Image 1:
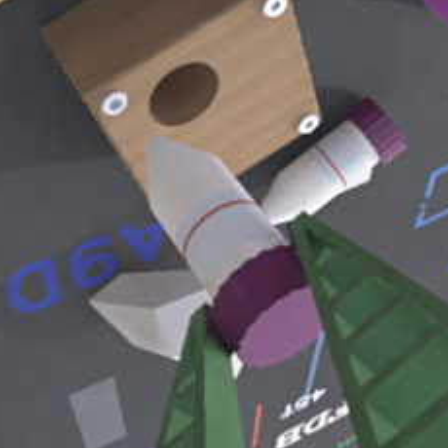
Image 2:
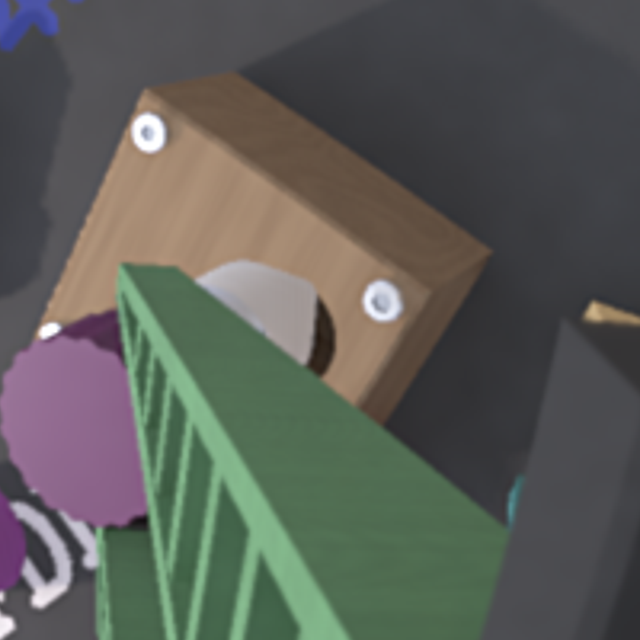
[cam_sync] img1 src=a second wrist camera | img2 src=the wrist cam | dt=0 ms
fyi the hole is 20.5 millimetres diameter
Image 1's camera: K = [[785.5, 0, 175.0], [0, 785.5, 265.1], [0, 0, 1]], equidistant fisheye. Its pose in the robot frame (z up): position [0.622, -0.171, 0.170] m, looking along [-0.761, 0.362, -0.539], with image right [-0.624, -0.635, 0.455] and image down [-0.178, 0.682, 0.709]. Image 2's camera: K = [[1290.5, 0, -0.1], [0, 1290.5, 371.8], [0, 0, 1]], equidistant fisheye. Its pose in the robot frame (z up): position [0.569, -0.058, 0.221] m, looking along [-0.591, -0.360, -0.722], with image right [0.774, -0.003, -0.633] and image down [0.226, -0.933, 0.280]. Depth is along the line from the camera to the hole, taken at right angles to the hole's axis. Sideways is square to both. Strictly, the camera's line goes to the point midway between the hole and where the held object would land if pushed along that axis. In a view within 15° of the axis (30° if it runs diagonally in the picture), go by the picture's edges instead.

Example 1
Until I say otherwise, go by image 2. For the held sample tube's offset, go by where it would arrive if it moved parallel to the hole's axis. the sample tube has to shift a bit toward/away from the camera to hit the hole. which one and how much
away, 13 mm

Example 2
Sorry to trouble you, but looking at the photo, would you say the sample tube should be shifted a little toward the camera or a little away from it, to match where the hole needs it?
away

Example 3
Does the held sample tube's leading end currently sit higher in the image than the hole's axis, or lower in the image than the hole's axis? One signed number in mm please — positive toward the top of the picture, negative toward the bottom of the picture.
4

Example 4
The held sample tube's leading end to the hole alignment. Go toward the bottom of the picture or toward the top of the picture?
Down

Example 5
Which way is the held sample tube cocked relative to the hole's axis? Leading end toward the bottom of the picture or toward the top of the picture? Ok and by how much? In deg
Up, 2°

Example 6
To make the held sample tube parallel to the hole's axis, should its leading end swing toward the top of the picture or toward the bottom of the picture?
Down
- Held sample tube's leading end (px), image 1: [154, 142]
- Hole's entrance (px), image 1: [184, 95]
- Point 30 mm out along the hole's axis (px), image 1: [243, 168]
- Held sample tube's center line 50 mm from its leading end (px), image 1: [259, 284]
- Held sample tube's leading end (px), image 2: [302, 294]
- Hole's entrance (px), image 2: [282, 333]
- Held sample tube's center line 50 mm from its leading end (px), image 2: [135, 399]
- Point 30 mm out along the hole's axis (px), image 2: [191, 384]
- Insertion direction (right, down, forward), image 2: [0.63, -0.28, 0.72]
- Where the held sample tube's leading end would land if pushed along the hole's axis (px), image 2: [331, 279]
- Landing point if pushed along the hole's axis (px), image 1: [135, 117]
